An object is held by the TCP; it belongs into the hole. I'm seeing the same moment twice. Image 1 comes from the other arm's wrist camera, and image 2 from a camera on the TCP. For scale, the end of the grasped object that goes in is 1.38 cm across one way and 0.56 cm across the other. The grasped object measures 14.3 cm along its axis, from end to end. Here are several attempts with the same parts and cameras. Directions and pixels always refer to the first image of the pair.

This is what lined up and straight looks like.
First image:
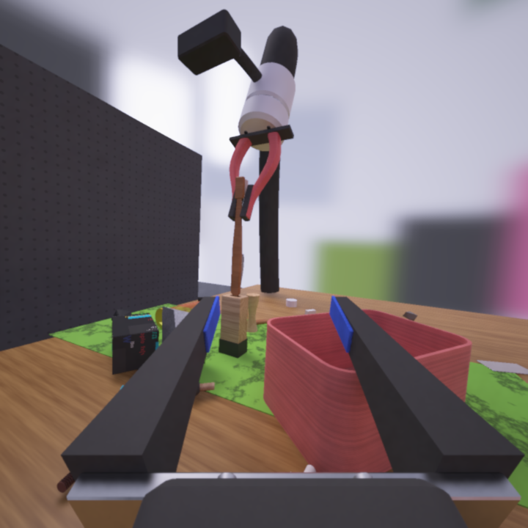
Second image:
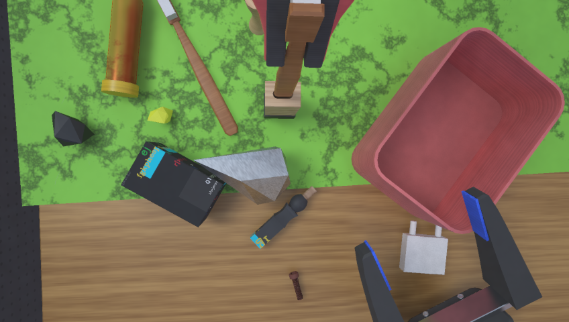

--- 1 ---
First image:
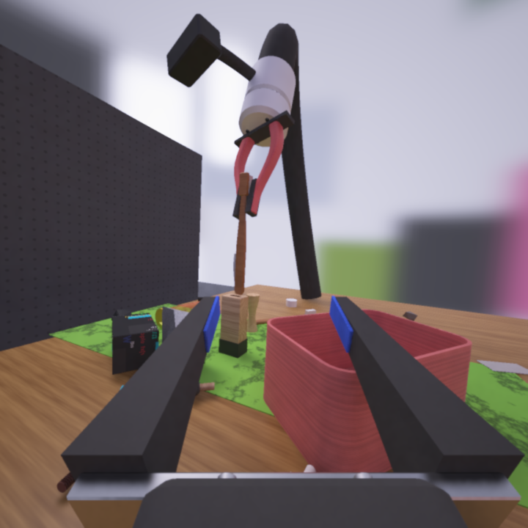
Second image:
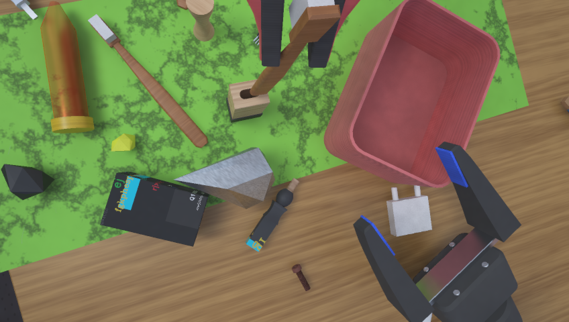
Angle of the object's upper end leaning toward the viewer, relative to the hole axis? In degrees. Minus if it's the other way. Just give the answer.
3

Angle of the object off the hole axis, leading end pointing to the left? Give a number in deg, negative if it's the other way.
0

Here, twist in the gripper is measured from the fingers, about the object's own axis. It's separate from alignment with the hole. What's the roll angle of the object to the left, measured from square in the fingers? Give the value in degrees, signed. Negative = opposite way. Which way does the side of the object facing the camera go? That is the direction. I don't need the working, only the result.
-10

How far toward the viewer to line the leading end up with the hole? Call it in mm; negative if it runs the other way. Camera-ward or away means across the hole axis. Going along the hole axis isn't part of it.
-4.0

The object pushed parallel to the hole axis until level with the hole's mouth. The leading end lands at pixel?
(239,296)

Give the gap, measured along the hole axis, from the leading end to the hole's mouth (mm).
2.8

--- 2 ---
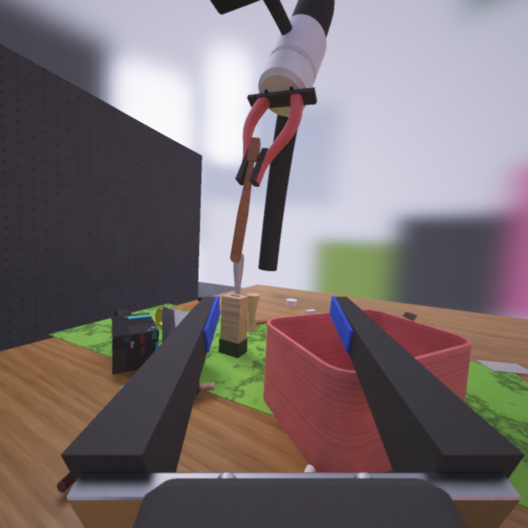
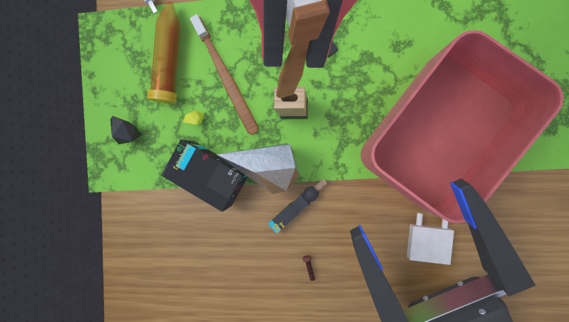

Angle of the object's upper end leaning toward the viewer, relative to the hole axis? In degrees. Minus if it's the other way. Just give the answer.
5

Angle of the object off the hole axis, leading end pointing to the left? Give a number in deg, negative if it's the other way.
7

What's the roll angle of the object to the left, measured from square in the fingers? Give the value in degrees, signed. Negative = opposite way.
-16

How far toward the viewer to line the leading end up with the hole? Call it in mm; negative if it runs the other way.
-3.9

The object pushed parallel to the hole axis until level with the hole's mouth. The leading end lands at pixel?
(233,296)

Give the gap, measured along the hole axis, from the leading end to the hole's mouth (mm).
41.8

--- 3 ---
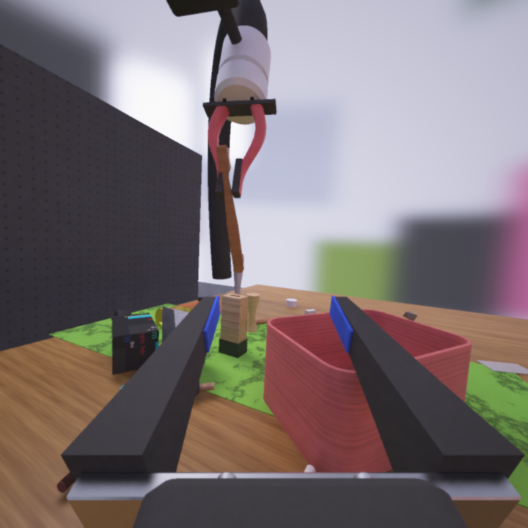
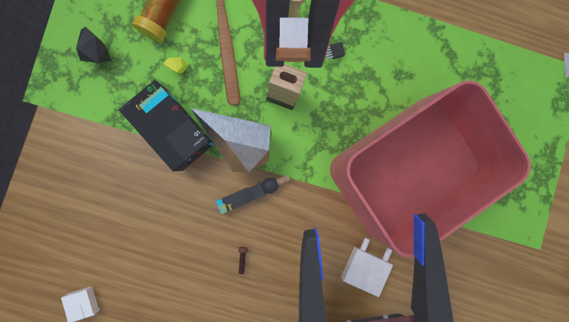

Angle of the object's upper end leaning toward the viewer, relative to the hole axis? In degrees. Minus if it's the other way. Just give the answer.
16

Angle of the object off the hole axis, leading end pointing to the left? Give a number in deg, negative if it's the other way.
-10

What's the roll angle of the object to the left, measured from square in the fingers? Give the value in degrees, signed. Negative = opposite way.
-1

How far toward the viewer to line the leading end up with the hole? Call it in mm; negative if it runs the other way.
6.2

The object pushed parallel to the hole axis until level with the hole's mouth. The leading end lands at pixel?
(238,294)

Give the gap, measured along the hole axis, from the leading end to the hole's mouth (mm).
28.8

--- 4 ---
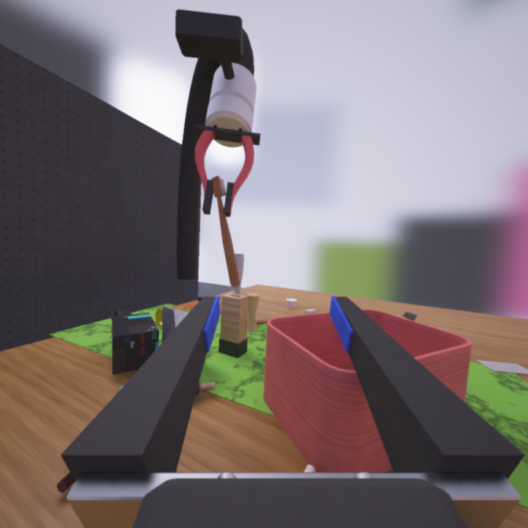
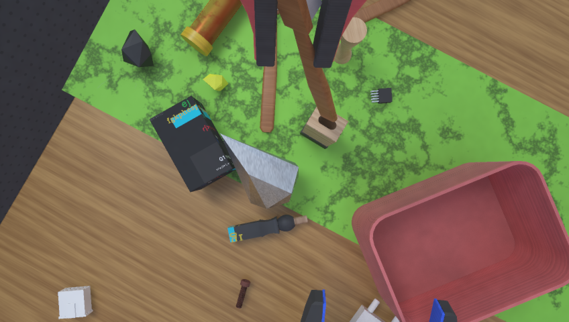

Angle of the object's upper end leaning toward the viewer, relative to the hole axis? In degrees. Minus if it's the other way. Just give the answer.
-10

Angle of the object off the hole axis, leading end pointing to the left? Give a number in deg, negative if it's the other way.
-13

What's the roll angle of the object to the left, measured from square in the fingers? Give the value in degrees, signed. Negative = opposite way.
32

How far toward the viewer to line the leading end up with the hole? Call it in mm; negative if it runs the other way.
2.3

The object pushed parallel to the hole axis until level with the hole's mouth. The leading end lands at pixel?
(235,295)

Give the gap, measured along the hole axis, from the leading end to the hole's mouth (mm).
10.9
